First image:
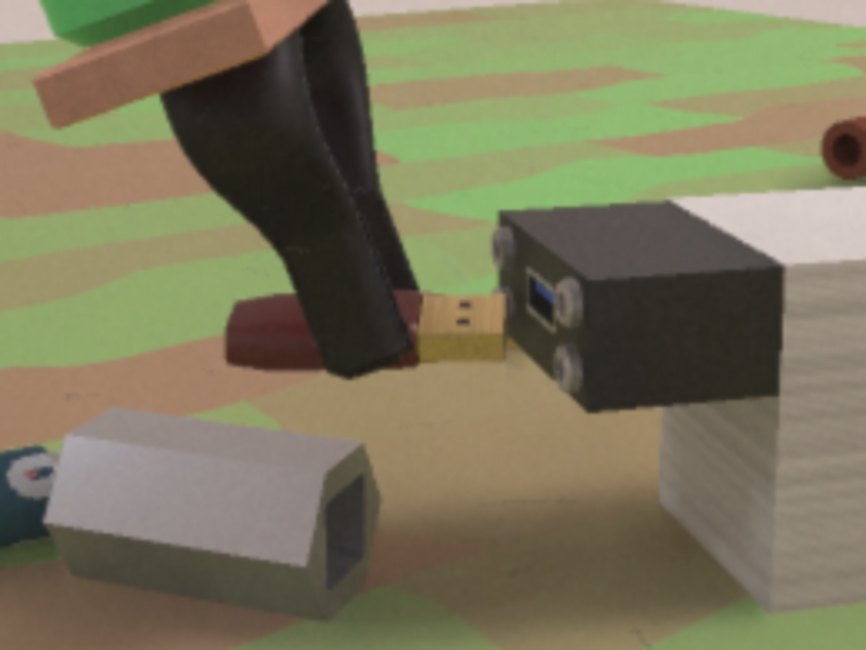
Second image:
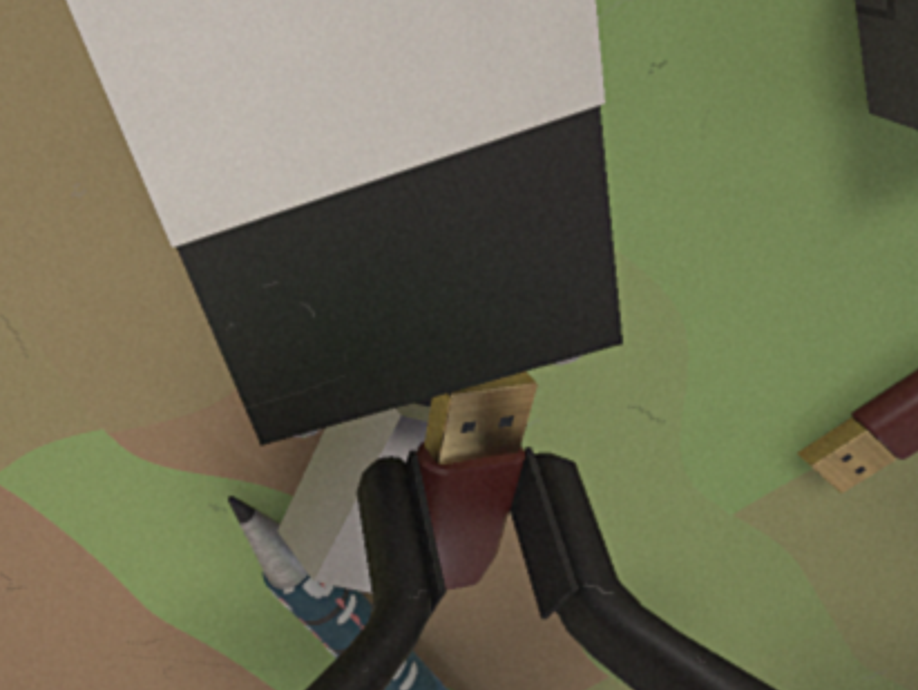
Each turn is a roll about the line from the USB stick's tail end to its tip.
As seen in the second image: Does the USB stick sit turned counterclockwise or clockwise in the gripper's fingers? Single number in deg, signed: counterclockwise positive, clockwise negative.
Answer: 10
